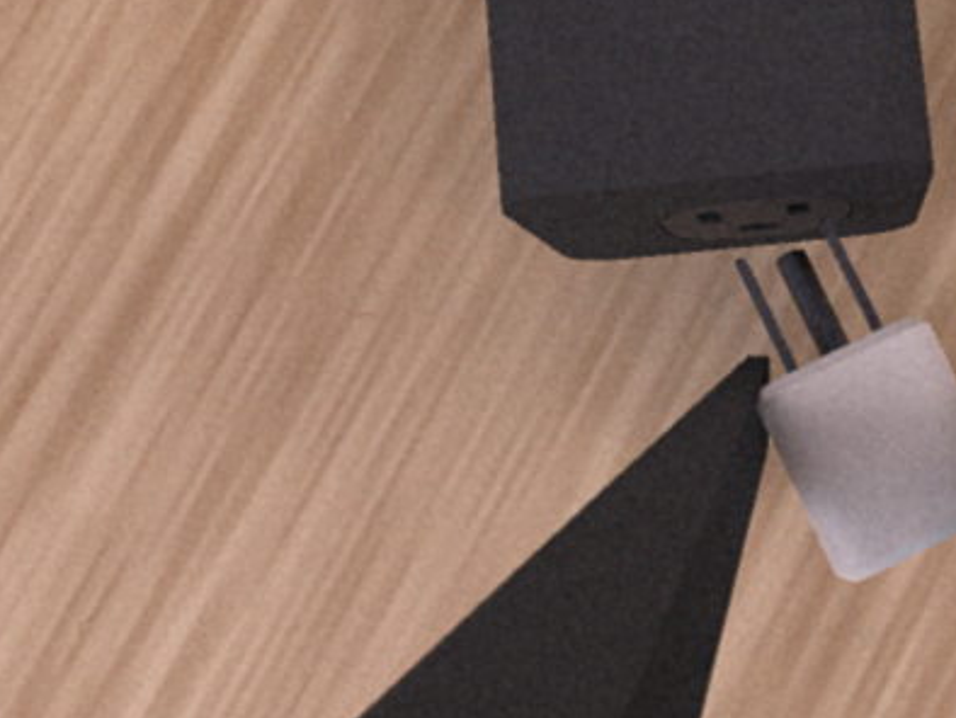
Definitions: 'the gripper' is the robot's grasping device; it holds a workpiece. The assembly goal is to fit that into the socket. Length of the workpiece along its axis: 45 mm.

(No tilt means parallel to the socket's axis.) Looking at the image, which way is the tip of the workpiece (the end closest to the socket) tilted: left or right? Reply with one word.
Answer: left
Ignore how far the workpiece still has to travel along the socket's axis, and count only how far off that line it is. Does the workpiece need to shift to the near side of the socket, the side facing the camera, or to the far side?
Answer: far
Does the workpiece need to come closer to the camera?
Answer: No.
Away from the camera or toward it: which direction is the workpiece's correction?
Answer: Away from the camera.
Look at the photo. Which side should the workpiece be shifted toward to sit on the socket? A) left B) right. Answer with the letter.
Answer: A
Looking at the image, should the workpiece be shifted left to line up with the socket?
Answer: Yes
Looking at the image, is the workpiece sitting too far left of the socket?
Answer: No
